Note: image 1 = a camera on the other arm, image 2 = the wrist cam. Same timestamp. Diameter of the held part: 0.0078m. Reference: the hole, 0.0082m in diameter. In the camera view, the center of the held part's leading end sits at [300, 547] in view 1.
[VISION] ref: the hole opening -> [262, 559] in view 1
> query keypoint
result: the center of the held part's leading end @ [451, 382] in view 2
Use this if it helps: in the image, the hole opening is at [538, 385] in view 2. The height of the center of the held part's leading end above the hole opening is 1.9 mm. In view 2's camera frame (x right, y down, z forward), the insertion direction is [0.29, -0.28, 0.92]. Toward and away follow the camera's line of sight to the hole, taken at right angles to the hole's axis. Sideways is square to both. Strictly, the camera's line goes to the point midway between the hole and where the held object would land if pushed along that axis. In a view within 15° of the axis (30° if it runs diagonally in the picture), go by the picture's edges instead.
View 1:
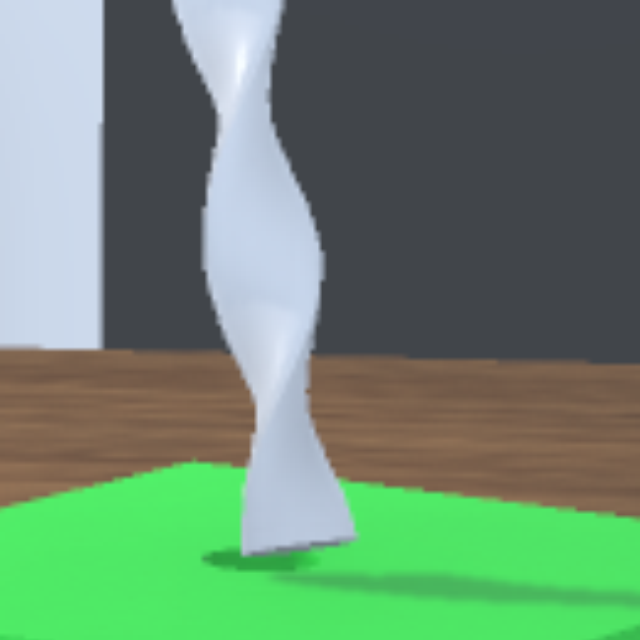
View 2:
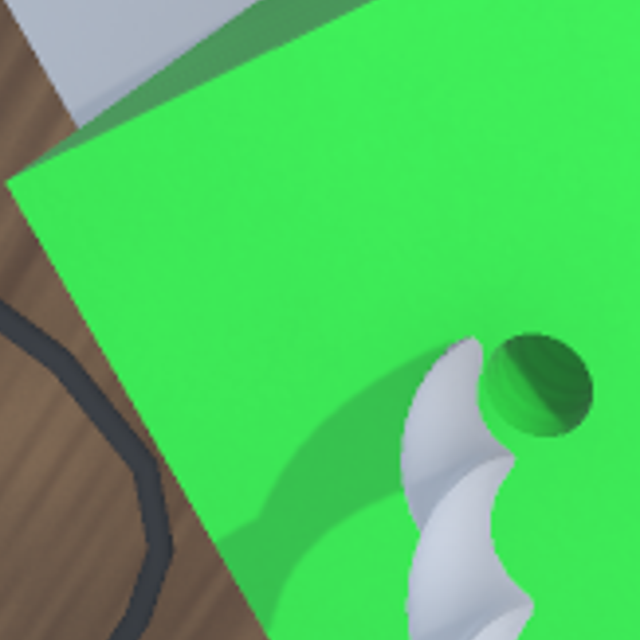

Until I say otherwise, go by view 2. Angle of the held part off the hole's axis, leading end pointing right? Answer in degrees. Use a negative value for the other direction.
-17.6
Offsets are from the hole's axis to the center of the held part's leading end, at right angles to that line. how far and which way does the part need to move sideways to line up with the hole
5.1 mm right
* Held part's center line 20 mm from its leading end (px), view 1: [261, 247]
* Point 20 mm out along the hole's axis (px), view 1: [269, 258]
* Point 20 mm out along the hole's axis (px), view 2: [449, 509]
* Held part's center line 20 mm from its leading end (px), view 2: [462, 515]
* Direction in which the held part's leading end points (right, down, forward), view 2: [-0.07, -0.30, 0.95]
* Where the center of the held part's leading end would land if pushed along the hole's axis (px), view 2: [459, 372]
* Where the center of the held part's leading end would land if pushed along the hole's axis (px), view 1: [299, 575]
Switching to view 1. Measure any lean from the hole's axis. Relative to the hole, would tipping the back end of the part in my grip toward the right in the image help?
Yes
